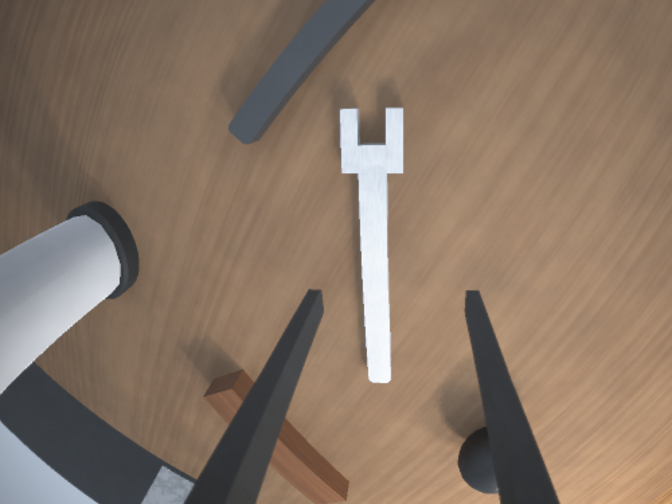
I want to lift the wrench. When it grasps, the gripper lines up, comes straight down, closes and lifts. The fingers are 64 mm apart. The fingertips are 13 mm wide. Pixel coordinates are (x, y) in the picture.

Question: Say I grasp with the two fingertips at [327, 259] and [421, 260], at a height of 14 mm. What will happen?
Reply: The fingers miss it, and close on air.
